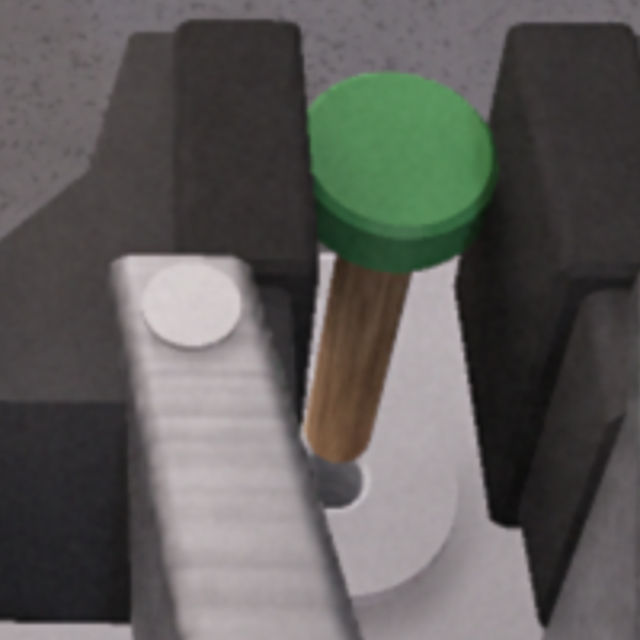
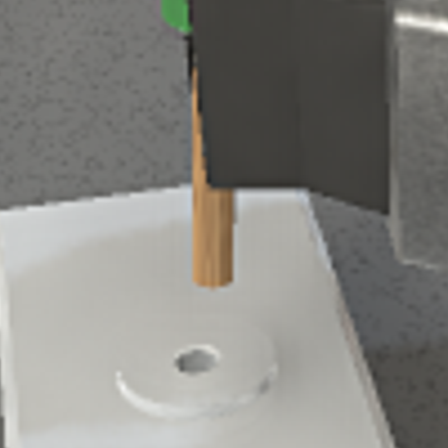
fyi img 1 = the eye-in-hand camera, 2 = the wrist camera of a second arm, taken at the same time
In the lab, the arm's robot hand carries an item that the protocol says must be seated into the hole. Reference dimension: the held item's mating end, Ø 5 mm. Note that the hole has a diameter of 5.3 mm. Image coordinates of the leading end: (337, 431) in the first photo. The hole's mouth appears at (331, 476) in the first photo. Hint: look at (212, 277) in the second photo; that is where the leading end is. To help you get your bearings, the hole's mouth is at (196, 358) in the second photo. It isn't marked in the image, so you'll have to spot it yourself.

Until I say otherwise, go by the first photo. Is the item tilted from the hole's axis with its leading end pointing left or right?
Left
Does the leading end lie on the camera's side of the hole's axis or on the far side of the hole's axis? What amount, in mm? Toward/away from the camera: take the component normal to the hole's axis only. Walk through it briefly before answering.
The first photo: leading end at (337, 431), hole at (331, 476)
The second photo: leading end at (212, 277), hole at (196, 358)
Let g be the gap along the axis, d the offset away from the first photo's camera, and s the offset to the right in the first photo
s ≈ 0.0 mm
In the first photo it looks 3.3 mm out along the axis: 0.5 g + 0.87 d = 3.3
In the second photo it looks 9.5 mm out along the axis: 0.82 g + 0.1 d + 0.56 s = 9.5
Solving: g = 12.0 mm, d = -3.1 mm
Answer: 3.1 mm to the camera's side
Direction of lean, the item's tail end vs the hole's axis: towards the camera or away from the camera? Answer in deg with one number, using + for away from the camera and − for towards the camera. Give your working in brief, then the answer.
If it were straight, the item would be seen about 31° from end-on
It's seen about 26° from end-on
Its tail end leans 31 - 26 = 5° towards the camera, so its leading end points away from the camera
Answer: -5
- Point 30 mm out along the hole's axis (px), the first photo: (361, 249)
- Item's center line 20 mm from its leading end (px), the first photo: (366, 295)
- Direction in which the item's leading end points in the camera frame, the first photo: [0.00, 0.66, 0.75]
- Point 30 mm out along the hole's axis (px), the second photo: (170, 141)
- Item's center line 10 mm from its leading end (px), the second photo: (213, 202)
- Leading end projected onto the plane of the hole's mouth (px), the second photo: (220, 358)
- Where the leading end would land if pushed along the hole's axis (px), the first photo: (327, 511)
